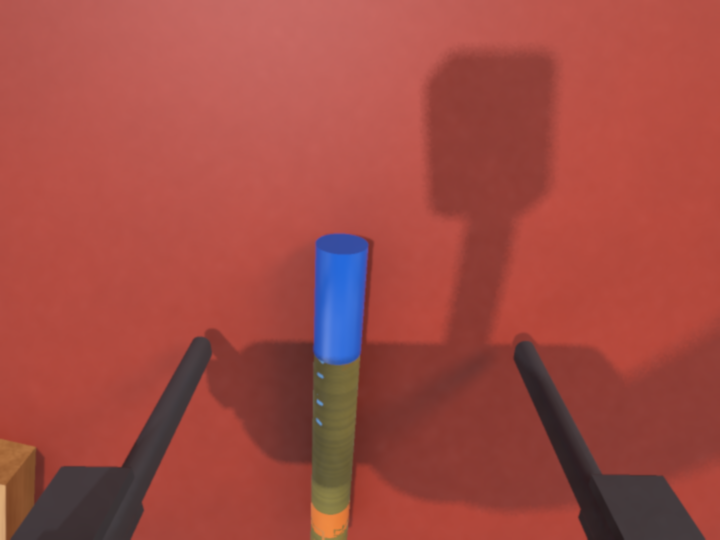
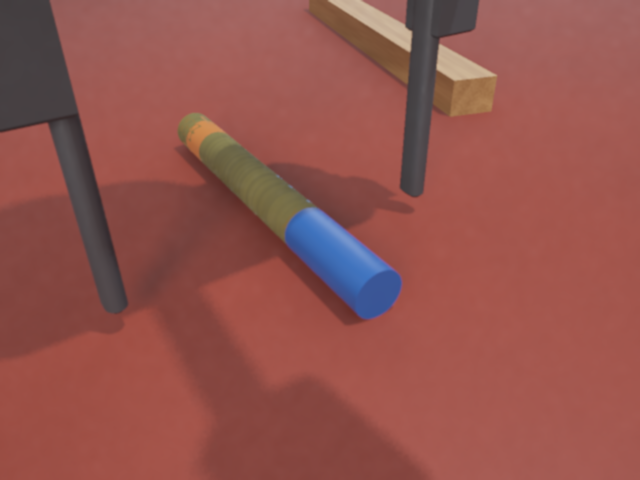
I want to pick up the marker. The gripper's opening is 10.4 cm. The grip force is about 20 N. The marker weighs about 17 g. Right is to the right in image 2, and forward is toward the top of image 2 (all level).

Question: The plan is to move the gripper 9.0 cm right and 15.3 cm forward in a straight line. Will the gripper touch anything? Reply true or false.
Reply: true
